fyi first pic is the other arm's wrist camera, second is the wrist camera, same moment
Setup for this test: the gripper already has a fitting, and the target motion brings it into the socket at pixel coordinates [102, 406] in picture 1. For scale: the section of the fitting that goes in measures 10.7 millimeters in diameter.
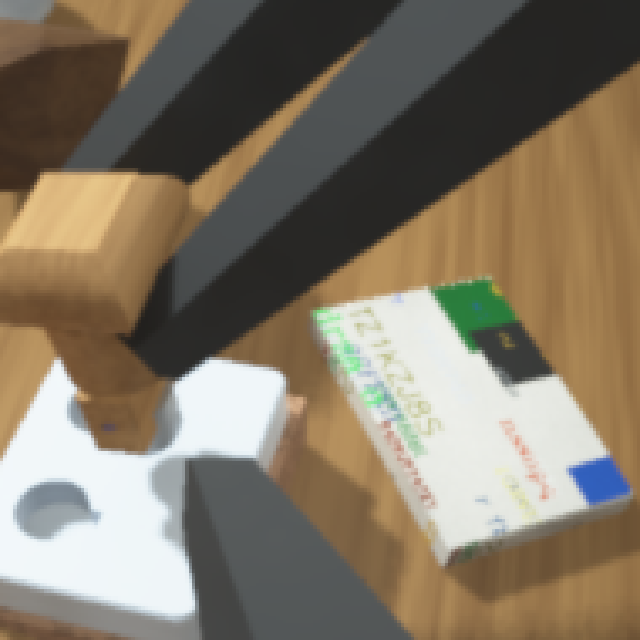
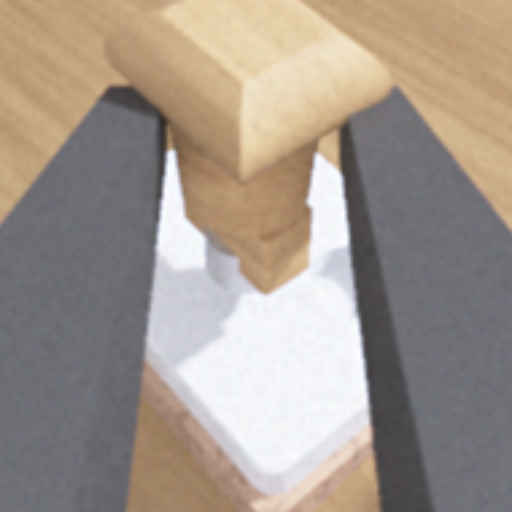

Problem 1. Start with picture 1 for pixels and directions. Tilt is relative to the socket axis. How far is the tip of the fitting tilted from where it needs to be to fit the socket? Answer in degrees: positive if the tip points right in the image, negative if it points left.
+6.6°

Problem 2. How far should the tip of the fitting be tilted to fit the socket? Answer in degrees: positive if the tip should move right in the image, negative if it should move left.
-6.6°

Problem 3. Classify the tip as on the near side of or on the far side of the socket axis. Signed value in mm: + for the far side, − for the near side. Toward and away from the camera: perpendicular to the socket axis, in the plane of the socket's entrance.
-12.4

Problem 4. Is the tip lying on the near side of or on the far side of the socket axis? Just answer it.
near side

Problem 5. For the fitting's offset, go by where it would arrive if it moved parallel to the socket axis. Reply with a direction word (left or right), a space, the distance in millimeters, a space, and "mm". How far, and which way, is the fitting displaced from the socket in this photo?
right 6.1 mm

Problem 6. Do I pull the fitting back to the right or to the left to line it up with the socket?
left
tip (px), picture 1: x=148, y=432
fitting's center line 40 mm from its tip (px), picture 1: x=73, y=219
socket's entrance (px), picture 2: x=349, y=281
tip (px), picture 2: x=245, y=266
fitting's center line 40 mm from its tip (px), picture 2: x=245, y=32
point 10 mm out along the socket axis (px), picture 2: x=351, y=240
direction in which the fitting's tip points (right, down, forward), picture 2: [0.00, 0.70, 0.72]
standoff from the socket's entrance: 5.7 mm
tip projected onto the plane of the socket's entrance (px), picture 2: x=247, y=288
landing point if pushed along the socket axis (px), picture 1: x=153, y=458

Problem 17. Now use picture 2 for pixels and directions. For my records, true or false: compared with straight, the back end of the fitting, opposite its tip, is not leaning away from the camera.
False

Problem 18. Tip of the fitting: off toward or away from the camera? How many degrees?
Toward, 5.9°
